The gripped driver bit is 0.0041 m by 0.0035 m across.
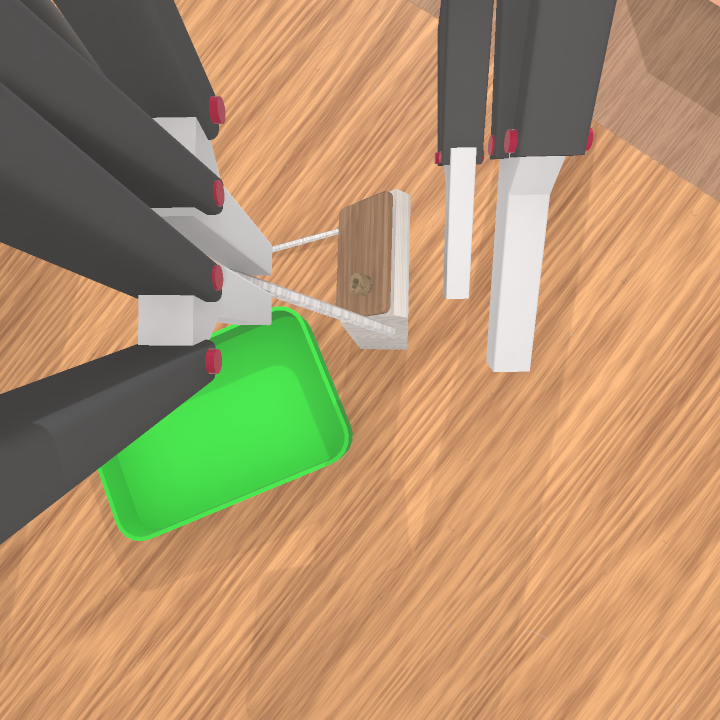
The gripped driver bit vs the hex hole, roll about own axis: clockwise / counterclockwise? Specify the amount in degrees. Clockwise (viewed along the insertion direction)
Hard to tell from this view: probably between 20° clockwise and 16° counterclockwise. I'd look again from closer, or from another side.
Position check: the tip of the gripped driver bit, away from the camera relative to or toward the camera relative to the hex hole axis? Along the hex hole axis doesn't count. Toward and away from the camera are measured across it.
Toward
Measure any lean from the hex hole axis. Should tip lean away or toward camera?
toward
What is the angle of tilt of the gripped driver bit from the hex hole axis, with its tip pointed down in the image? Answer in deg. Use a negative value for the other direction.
7
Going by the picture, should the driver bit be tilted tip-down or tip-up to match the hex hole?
tip-up
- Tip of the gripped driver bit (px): [391, 331]
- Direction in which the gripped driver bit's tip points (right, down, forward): [0.67, 0.18, 0.72]
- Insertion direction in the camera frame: [0.74, 0.08, 0.66]
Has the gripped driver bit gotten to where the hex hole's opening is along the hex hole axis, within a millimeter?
Yes
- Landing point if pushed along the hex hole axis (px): [392, 331]
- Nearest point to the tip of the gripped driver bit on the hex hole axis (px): [354, 283]
